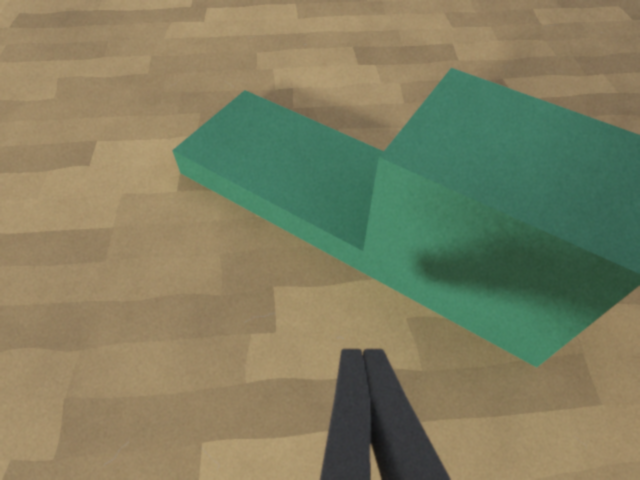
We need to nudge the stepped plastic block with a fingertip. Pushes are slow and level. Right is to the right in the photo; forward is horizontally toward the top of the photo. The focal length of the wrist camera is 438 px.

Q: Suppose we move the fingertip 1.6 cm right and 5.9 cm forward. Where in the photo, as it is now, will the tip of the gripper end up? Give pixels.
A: (406, 171)

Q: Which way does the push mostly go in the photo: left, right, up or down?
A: up

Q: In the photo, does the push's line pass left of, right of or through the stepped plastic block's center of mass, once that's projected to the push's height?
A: Left of it

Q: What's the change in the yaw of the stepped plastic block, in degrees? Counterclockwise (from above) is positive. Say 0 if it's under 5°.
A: -16

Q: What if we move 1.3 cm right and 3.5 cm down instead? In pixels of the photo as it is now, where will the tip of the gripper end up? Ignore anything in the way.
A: (396, 411)
